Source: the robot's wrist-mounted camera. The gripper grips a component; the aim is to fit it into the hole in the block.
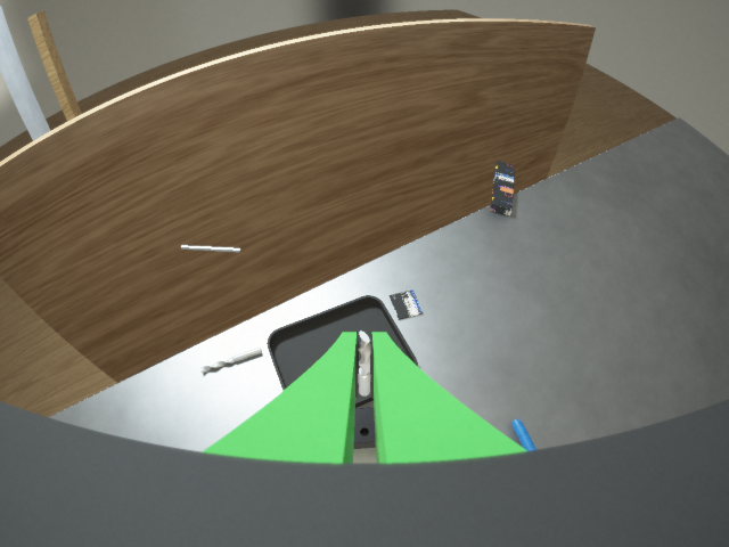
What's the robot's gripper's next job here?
It's lined up and straight, so slide it straight in.

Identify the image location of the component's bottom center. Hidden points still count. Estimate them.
(364, 391)

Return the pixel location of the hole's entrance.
(364, 431)

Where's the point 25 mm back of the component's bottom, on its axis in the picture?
(364, 372)

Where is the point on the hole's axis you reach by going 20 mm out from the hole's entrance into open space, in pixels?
(364, 425)

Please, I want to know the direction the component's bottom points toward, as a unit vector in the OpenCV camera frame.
[0.00, 0.62, 0.79]

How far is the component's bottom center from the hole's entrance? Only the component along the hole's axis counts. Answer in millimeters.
Can't tell exactly when looking along the axis: roughly 67 to 96 mm. A side view would settle it.

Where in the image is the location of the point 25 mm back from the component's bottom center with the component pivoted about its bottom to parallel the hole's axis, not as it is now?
(364, 372)

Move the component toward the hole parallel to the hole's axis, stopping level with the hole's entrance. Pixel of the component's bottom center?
(364, 431)
